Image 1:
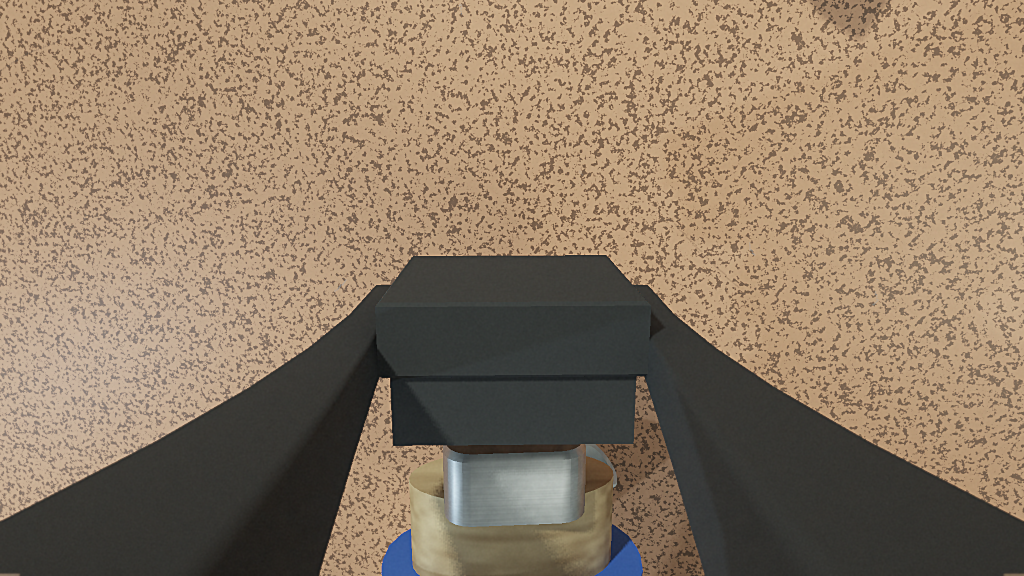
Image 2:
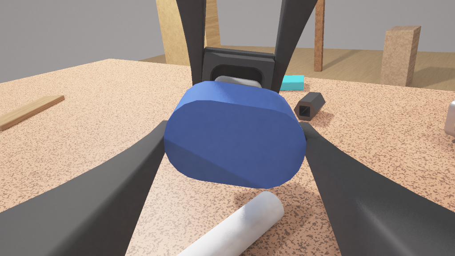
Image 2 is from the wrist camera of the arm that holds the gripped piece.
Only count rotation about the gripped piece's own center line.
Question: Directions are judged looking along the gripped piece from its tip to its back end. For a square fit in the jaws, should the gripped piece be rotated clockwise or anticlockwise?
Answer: clockwise
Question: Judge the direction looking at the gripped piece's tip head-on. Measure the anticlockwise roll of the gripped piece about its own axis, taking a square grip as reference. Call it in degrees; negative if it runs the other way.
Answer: 8
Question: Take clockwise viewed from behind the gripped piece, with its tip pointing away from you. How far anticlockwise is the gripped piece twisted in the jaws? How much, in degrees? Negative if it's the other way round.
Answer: -8
